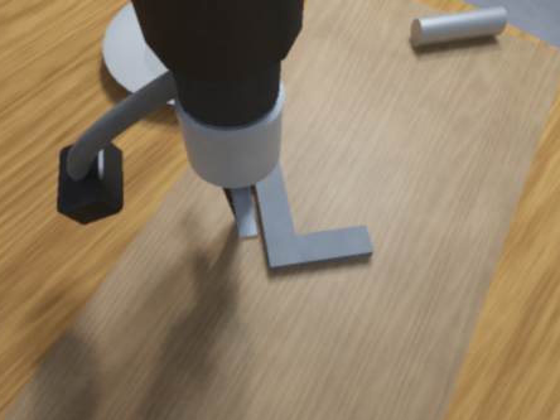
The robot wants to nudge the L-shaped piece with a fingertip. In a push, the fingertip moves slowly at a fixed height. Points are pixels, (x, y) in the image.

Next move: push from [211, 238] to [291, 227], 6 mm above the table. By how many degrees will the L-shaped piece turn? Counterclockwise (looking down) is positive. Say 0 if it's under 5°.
0
